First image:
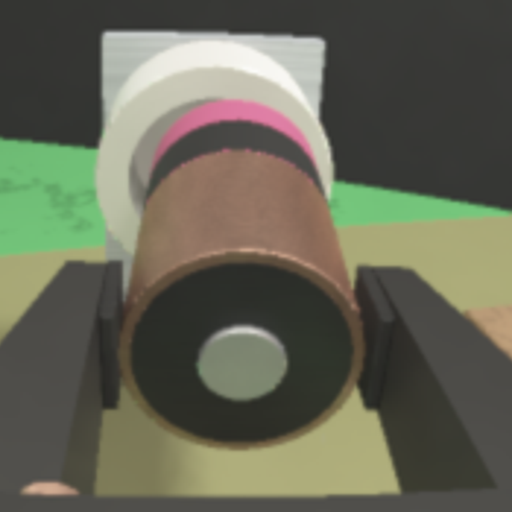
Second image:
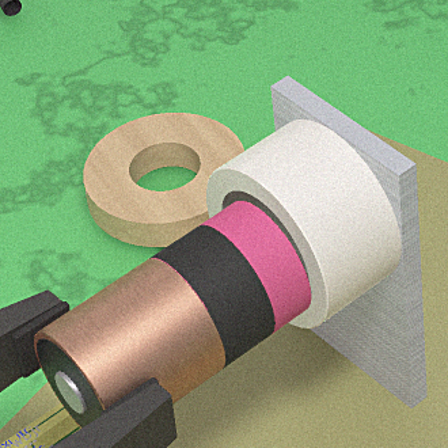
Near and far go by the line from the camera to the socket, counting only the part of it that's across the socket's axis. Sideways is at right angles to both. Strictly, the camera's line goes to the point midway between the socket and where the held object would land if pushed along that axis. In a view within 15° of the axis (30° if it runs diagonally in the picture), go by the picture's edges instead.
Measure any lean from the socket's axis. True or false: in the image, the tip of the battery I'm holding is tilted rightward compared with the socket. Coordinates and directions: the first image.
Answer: True
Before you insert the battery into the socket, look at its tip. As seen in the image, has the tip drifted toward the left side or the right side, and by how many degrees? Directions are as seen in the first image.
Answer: The right side, 3 degrees
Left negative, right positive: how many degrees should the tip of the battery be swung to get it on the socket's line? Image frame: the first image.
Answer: -3°
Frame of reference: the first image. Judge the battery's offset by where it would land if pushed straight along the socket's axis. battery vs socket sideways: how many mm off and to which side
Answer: 4 mm, right
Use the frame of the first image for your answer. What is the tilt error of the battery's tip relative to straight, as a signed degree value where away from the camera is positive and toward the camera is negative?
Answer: -3°
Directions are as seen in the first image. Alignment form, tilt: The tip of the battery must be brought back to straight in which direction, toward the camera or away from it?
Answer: The tip must be brought back 3° away from the camera.
